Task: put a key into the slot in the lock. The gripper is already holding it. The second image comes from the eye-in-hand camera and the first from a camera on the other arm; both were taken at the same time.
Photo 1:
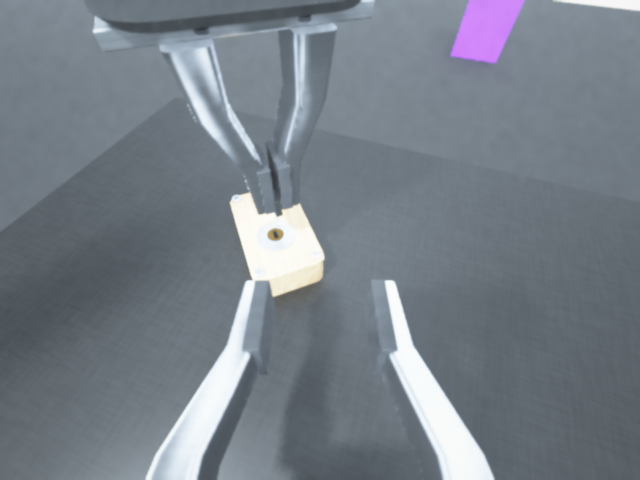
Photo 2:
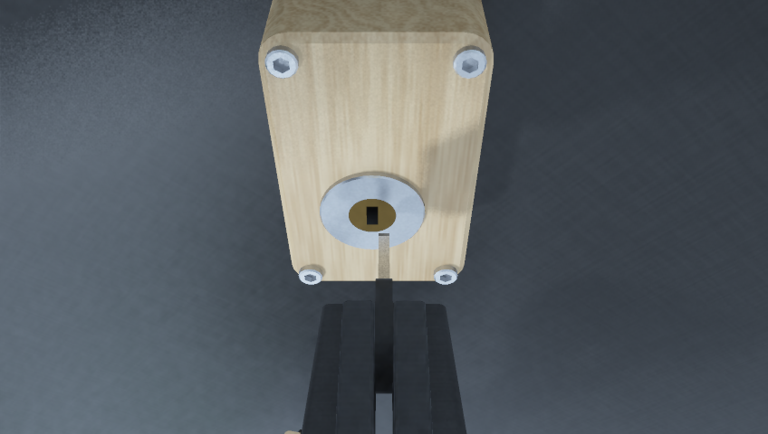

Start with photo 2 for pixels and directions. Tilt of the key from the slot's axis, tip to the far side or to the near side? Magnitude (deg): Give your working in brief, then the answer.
If it were straight, the key would be seen about 48° from end-on
It's seen about 48° from end-on
Its tail end leans 48 - 48 = 0°
Final answer: 0°

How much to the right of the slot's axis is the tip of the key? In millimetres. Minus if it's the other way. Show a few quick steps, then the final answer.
Tip at [384, 235], slot at [372, 215]
Gap along the axis ≈ 6.9 mm
Pushed straight in, it lands at [384, 216]
Its miss has a component of 11.7 px right
Scale that way ≈ 3.85 px/mm
Offset = 11.7 / 3.85 = 3.0 mm
Final answer: 3.0
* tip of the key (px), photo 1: [278, 227]
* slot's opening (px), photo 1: [275, 234]
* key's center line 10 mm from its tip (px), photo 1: [277, 217]
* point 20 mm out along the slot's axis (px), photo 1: [272, 215]
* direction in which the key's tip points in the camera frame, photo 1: [-0.02, 0.59, 0.81]
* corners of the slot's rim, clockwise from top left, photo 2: [366, 206], [378, 206], [378, 224], [366, 224]
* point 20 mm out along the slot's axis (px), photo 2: [371, 276]
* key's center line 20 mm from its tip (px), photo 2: [384, 300]
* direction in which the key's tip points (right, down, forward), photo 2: [0.00, -0.72, 0.70]
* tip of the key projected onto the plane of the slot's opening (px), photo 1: [279, 233]
